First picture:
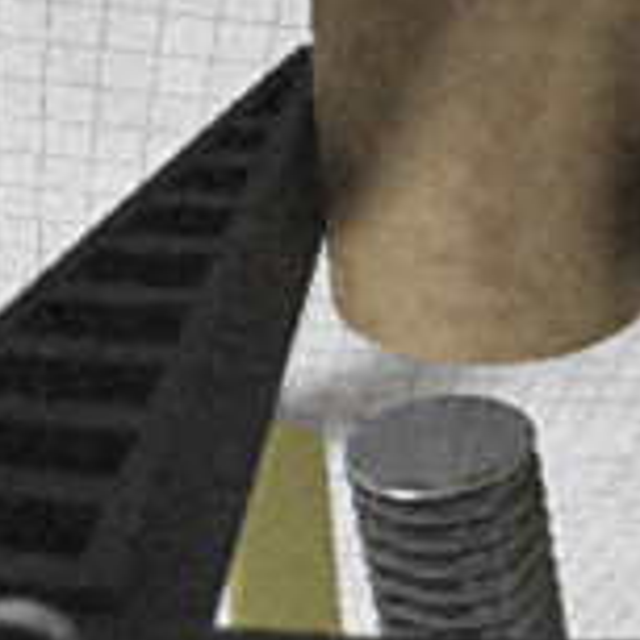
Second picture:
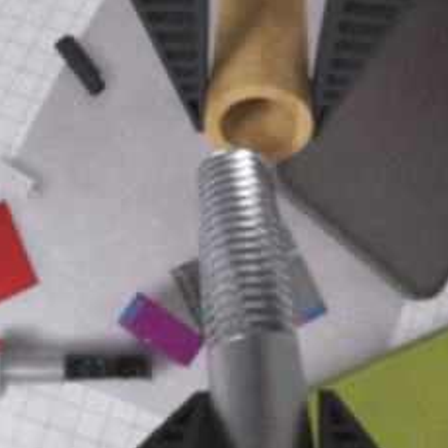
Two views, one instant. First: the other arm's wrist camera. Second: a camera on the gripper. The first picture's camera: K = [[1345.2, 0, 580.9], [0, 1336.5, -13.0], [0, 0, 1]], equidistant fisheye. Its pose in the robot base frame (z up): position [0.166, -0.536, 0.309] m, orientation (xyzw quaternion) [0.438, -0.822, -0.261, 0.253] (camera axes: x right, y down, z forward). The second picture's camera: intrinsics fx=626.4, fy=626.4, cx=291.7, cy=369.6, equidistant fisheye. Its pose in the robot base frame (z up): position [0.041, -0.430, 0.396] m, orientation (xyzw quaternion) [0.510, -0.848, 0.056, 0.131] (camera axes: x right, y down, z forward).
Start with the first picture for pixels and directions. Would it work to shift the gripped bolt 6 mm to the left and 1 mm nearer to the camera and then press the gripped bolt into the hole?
Not yet. That move goes the wrong way. Swing the gripped bolt's rear end 6° to the left and 5° further from the camera, pivoting on its tip. Move the gripped bolt 6 mm to the right and 1 mm nearer to the camera. Then push it straight in.
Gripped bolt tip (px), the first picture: (437, 437)
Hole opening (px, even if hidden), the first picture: (491, 284)
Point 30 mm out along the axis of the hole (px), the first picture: (501, 540)
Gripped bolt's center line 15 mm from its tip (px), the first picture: (460, 560)
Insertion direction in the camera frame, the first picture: [0.00, -0.97, -0.26]
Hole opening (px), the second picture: (258, 126)
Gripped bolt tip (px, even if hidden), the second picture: (233, 174)
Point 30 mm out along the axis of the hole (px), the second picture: (255, 210)
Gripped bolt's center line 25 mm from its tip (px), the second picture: (241, 247)
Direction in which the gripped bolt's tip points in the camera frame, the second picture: [-0.13, -0.87, 0.48]
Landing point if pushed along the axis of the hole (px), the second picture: (236, 127)
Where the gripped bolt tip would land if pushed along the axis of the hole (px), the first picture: (428, 279)
